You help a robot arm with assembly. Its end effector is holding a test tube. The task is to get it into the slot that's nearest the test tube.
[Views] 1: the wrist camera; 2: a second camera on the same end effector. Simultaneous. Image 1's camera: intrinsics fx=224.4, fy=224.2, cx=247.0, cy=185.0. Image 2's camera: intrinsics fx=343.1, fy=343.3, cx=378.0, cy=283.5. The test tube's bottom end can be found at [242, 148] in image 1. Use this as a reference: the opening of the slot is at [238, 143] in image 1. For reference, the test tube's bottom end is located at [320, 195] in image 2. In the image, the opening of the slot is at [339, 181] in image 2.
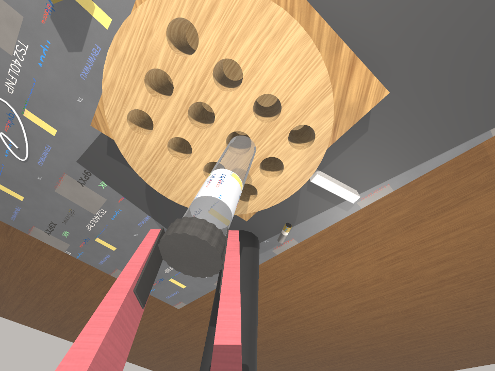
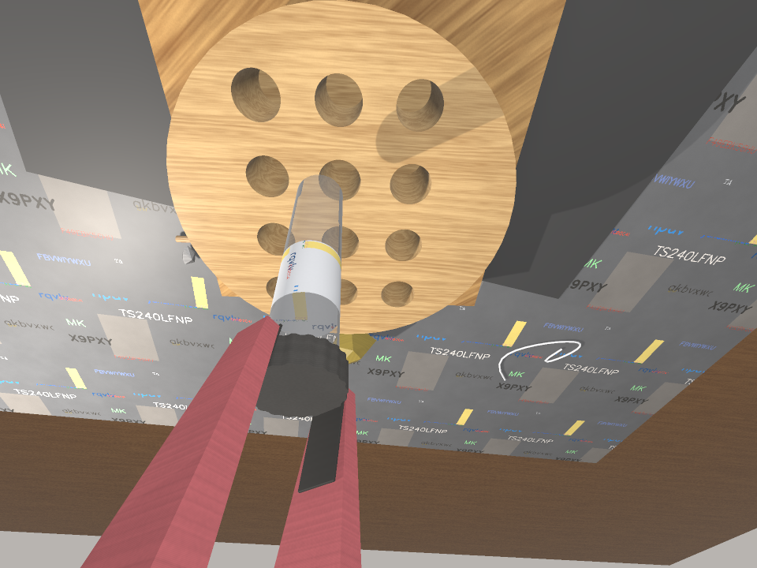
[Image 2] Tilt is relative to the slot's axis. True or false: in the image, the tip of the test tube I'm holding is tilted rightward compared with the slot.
False
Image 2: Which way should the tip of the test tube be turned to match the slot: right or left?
Right
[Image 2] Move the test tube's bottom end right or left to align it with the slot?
right
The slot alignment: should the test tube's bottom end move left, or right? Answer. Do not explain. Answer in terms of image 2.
right
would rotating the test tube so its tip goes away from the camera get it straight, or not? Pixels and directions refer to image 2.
yes
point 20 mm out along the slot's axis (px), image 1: [236, 151]
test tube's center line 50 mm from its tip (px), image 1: [229, 175]
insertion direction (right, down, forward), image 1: [0.07, -0.57, 0.82]
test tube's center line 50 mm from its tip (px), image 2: [314, 246]
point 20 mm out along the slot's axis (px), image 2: [337, 193]
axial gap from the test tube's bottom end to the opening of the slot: 26.4 mm
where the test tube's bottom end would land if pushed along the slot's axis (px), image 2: [325, 179]
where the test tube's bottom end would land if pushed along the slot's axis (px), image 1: [244, 137]
